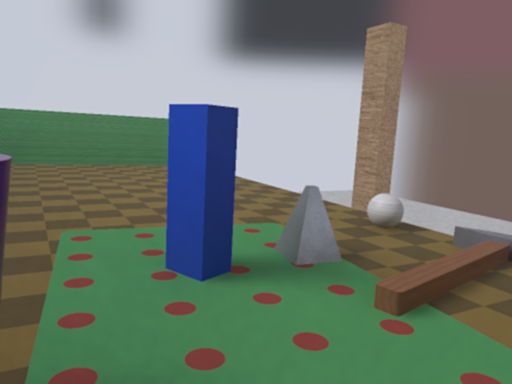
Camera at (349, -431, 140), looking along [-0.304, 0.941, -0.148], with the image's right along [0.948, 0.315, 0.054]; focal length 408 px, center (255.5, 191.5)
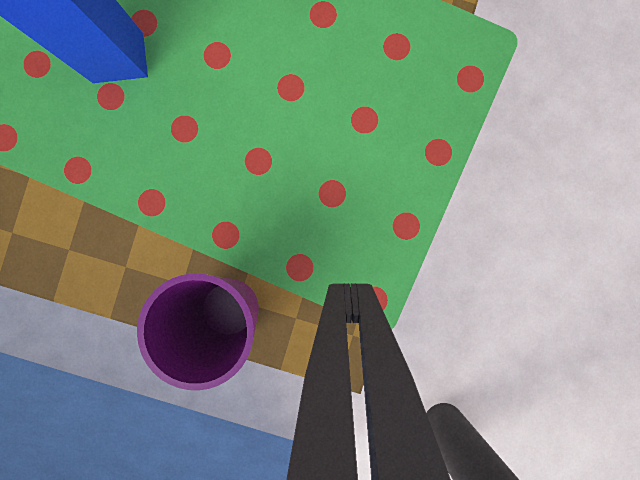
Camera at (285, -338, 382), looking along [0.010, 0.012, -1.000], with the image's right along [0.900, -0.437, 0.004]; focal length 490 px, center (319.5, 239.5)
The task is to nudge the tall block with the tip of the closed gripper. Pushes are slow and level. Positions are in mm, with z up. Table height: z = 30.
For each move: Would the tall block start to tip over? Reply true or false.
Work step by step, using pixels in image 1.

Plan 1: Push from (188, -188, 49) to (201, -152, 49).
Center of mass: (201, 190)
Path: (142, 253) to (183, 243)
The push is 19 mm up, and the edge of the base is 18 mm past the center of mass.
Tipping takes table friction over about 0.9, and most tables have less.
Answer: false
